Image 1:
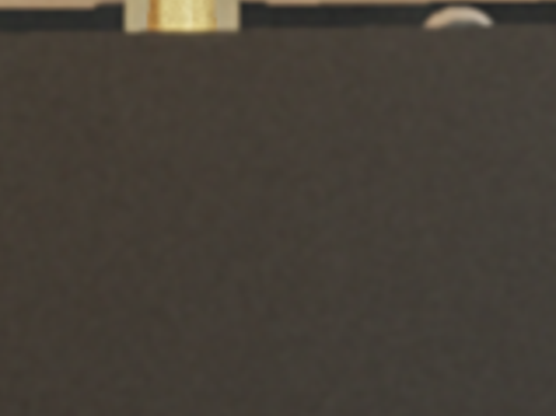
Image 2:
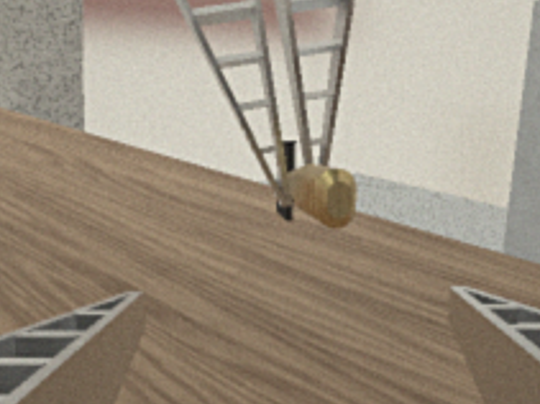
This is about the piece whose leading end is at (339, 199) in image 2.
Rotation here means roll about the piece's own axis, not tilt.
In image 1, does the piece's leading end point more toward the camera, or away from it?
away
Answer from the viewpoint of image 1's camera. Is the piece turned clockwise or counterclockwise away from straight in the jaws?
counterclockwise
